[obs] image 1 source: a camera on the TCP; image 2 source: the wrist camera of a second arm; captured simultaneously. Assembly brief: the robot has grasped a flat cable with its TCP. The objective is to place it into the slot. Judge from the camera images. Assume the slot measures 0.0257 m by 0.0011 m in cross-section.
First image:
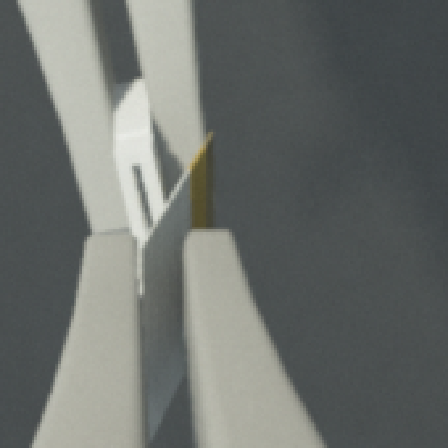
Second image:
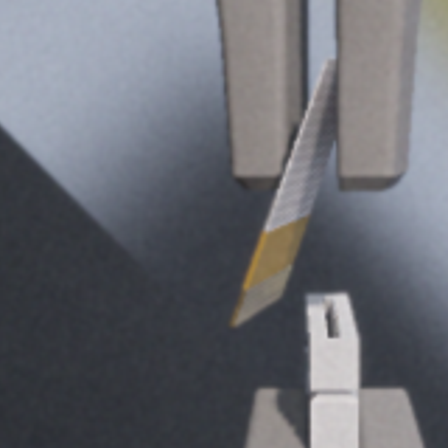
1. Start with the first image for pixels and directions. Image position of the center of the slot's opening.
(157,257)
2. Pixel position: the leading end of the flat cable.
(213,222)
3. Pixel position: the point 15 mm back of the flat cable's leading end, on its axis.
(177,286)
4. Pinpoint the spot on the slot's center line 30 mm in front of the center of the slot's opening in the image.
(166,399)
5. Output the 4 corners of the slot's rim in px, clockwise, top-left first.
(132,167), (140,166), (181,343), (173,345)
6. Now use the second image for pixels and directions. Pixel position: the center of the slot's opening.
(330,315)
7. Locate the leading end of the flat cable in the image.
(257,310)
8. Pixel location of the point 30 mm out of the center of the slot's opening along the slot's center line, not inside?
(329,39)
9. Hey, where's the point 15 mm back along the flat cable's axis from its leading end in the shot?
(304,177)
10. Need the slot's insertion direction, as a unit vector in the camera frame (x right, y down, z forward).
[0.00, 1.00, -0.03]
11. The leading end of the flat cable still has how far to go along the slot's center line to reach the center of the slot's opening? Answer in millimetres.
1.2 mm
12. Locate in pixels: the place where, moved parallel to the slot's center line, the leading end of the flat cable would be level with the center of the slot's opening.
(257,321)
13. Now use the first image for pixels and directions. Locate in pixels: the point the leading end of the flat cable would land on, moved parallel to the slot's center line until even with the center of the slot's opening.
(212,218)
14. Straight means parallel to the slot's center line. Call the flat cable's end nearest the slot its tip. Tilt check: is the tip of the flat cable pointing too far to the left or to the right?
right
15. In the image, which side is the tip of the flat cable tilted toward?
Right
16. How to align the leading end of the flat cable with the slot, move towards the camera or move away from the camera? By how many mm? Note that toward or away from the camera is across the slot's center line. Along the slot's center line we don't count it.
away, 4.6 mm
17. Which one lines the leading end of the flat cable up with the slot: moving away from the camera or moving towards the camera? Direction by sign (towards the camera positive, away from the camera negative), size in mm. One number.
-4.6
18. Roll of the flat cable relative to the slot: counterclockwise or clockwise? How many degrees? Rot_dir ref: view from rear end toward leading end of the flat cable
clockwise, 11 deg
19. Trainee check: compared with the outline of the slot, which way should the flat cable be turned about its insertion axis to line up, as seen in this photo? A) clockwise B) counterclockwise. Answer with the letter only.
B
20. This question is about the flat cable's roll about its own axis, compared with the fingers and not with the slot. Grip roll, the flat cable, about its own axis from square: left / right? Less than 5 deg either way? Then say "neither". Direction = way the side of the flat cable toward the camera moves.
neither
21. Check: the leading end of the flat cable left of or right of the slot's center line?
right
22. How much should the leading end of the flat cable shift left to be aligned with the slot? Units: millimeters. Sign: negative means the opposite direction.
+7.5
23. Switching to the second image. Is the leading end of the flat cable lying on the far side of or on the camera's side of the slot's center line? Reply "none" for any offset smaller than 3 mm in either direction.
camera's side
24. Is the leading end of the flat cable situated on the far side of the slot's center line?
no
